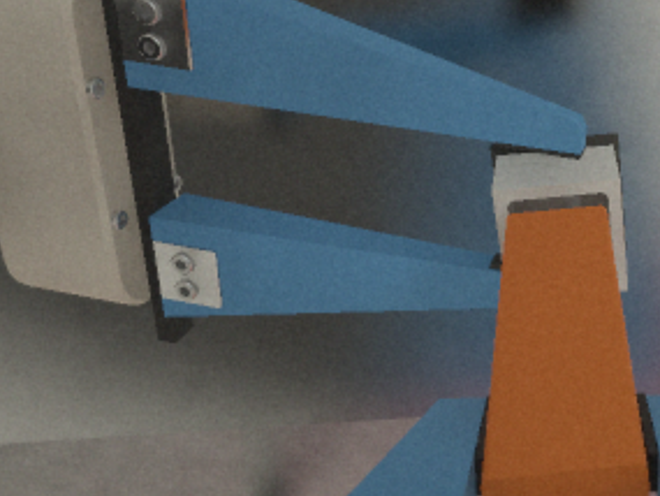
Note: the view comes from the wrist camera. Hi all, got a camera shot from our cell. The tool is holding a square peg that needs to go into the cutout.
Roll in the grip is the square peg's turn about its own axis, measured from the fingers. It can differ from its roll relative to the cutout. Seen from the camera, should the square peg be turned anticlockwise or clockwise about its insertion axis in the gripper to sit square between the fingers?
Clockwise
